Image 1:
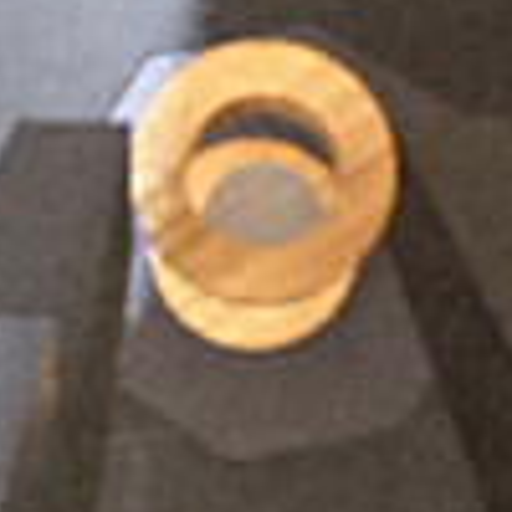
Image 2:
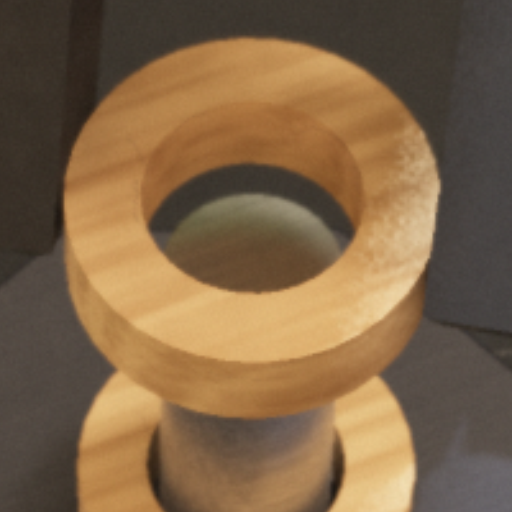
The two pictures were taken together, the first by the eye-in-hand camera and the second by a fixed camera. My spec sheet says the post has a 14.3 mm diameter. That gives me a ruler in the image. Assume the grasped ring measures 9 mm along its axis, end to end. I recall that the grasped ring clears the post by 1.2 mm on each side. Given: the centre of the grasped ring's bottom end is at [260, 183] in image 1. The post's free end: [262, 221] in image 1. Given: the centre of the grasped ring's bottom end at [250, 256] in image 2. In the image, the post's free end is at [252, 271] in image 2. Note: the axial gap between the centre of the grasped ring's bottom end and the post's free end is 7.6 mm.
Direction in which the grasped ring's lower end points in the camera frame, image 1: [0.01, 0.25, 0.97]
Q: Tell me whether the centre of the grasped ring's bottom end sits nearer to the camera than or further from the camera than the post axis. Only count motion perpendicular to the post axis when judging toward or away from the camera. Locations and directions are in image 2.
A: Nearer
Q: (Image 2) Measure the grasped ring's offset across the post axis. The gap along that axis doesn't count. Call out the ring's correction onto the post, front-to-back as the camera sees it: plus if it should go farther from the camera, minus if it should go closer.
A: +4 mm
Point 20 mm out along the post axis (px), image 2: [257, 124]
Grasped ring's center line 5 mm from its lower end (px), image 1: [262, 175]
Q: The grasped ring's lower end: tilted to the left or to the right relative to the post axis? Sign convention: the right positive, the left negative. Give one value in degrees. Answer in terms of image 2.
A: 0.0
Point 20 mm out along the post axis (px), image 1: [269, 202]
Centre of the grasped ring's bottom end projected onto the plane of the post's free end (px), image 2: [248, 309]
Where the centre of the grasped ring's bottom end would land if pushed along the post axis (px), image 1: [258, 191]
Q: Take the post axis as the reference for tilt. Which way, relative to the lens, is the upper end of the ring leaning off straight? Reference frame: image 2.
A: Toward the lens
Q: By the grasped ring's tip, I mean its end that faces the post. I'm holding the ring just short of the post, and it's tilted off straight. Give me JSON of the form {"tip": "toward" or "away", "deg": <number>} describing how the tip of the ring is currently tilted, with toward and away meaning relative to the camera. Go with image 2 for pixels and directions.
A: {"tip": "away", "deg": 2.6}
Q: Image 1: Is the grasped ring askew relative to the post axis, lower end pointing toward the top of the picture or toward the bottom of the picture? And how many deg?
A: Down, 2.5 degrees
